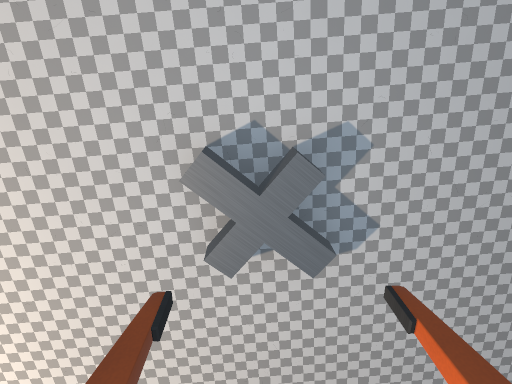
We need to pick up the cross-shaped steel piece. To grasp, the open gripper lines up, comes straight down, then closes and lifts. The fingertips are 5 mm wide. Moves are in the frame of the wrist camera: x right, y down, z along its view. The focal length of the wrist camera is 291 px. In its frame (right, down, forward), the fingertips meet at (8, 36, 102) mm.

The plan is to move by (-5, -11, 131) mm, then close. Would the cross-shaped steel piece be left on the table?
Yes.

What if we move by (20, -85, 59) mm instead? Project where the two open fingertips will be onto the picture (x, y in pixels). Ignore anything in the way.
(239, 102) and (373, 101)

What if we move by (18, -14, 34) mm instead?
(232, 240) and (390, 236)
